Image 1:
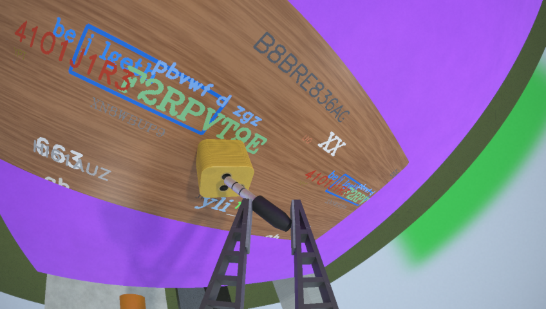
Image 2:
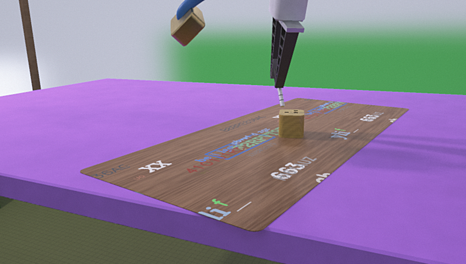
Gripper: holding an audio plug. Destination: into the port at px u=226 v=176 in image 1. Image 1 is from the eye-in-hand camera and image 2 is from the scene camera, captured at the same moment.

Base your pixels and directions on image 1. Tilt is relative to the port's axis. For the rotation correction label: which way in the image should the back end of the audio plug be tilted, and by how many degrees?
Left, 29°
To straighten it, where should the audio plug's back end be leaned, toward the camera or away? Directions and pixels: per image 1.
It should be leaned away from the camera.
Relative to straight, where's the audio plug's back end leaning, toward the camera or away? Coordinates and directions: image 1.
It's leaning toward the camera.
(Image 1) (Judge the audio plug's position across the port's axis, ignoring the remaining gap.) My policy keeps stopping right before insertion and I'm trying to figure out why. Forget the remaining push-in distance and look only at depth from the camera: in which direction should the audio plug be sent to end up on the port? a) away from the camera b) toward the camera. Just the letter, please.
a
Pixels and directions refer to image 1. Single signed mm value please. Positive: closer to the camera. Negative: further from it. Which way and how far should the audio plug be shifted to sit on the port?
-6.2
